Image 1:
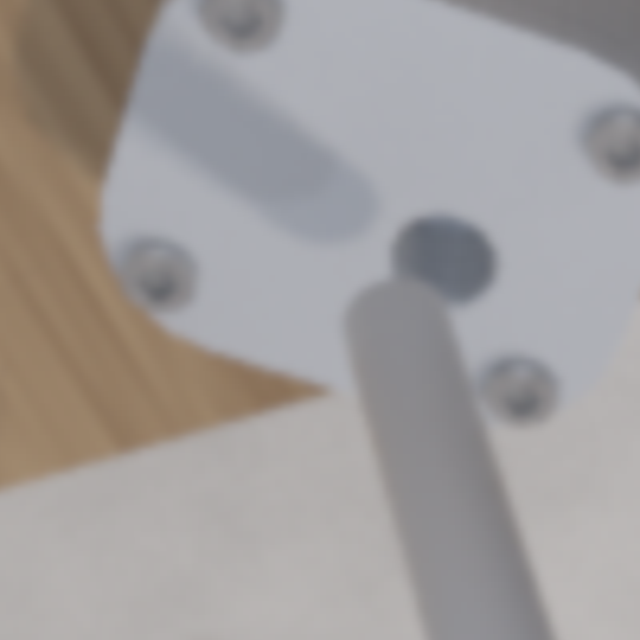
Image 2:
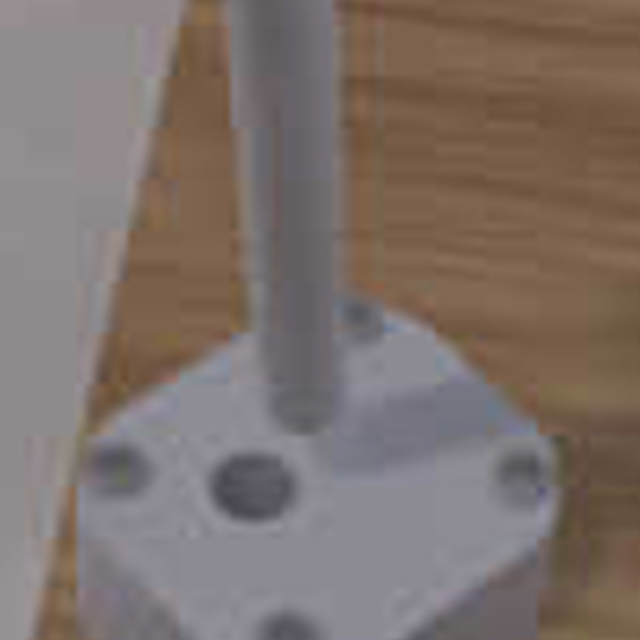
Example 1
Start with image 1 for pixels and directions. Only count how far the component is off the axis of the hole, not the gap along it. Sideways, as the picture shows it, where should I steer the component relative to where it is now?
Further right
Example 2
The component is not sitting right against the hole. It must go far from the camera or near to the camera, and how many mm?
Far from the camera, by 3 mm.
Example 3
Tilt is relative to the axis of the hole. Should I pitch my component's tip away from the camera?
No.
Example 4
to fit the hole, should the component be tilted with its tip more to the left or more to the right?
right
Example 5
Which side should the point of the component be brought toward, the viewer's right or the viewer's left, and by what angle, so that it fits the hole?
The viewer's right, 14°
